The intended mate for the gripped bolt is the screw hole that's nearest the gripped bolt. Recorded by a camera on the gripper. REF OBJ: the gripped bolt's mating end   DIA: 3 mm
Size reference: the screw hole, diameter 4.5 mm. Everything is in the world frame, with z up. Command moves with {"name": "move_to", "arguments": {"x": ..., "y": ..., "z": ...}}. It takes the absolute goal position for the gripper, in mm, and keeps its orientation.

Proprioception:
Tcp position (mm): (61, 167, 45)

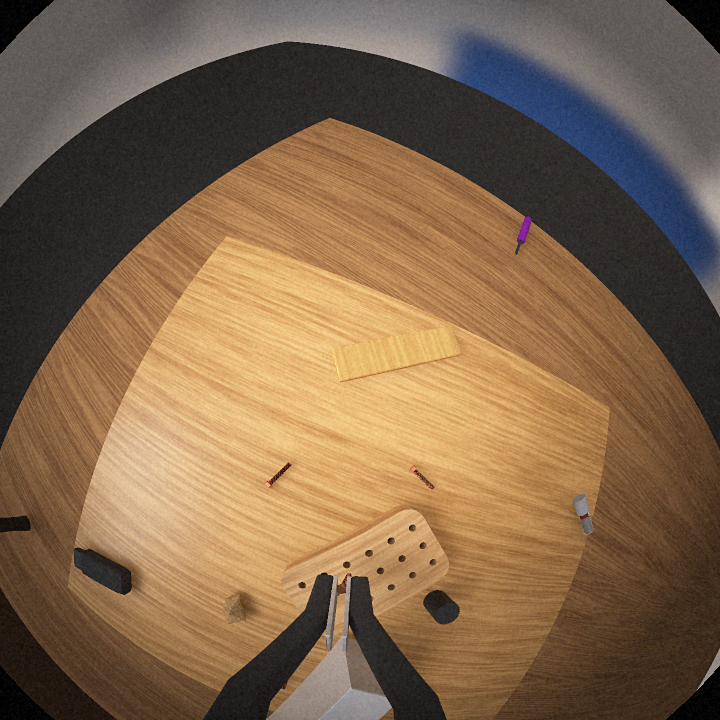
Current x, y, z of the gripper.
(61, 167, 45)
